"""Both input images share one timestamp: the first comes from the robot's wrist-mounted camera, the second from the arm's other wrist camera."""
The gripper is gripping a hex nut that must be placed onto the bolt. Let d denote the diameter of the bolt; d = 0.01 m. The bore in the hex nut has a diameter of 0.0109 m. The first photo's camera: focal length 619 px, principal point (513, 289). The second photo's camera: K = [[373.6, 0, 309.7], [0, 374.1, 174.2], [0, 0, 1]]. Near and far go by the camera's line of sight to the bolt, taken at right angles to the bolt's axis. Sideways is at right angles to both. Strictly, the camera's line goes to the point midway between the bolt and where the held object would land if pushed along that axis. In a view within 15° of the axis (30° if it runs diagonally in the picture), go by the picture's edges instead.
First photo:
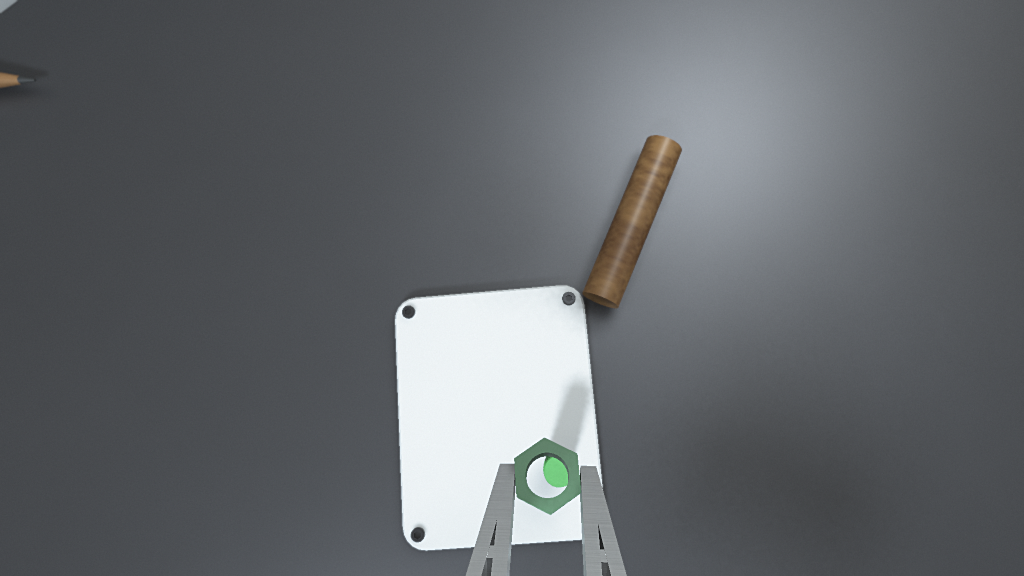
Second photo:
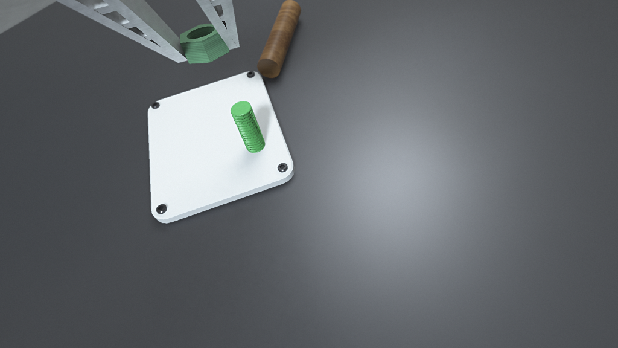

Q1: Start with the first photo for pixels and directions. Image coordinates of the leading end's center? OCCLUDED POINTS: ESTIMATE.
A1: (547, 477)
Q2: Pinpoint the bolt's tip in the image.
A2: (559, 471)
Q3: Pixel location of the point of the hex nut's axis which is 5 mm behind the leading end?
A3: (547, 476)
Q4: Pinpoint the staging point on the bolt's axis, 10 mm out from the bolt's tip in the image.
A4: (559, 474)
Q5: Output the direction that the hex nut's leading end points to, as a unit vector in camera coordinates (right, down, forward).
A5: [0.05, 0.37, 0.93]
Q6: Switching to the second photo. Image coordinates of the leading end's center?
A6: (209, 53)
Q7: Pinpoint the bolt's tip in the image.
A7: (240, 107)
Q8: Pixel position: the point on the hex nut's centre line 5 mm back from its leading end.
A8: (204, 41)
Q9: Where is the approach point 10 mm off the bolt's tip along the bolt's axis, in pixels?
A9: (233, 90)
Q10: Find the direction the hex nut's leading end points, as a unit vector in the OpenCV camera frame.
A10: [0.19, 0.72, 0.66]
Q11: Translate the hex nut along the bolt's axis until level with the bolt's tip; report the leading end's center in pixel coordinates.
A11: (232, 108)
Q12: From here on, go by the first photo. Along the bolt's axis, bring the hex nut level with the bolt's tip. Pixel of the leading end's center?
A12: (547, 468)
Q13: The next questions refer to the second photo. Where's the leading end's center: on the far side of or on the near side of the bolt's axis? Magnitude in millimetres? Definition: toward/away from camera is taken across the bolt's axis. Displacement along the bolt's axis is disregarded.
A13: 1.4 mm to the far side
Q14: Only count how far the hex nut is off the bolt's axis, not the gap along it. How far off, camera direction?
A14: 1.4 mm too far from the camera.
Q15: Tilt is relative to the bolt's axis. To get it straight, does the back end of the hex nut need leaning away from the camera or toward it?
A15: Toward the camera
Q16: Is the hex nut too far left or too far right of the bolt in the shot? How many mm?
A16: Left, 3.3 mm
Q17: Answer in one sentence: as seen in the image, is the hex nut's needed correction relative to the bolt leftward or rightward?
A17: Its needed correction is rightward.
